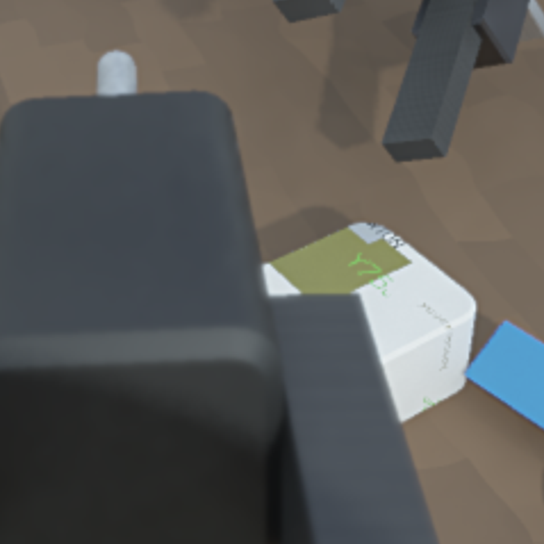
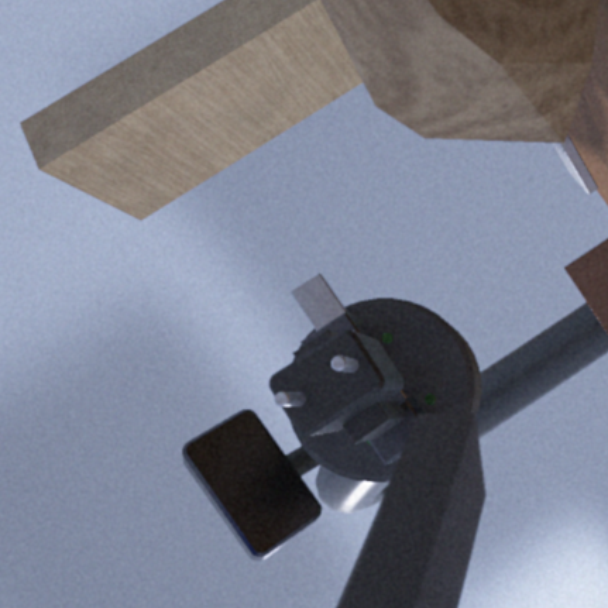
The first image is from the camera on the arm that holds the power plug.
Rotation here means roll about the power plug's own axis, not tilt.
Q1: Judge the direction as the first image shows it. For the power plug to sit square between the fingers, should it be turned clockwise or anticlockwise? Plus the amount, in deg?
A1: Clockwise, 2°

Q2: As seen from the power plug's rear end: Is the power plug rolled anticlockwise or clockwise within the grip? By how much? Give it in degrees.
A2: Anticlockwise, 2°
